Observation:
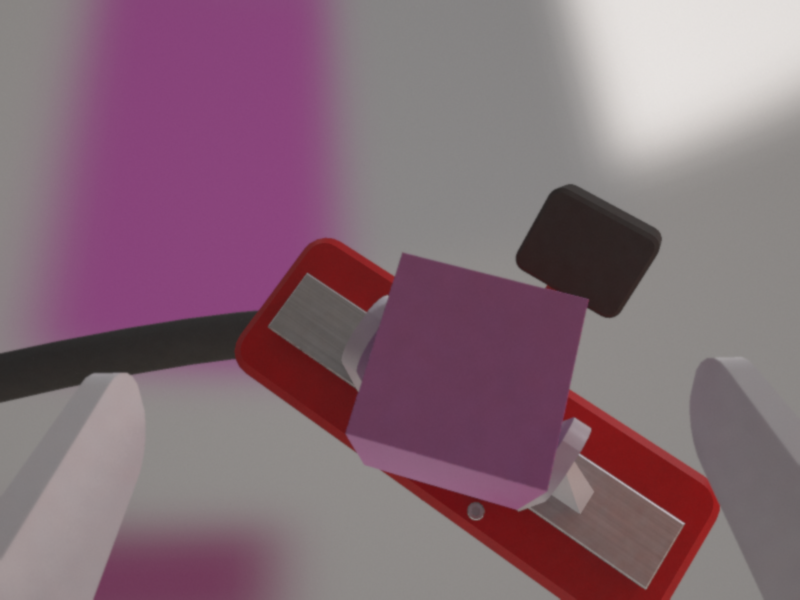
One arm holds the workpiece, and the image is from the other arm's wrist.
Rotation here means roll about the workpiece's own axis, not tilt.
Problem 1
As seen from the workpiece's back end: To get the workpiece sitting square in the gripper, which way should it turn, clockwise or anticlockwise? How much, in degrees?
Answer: 19° anticlockwise
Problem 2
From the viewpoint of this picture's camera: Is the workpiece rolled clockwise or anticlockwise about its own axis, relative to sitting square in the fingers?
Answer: Anticlockwise
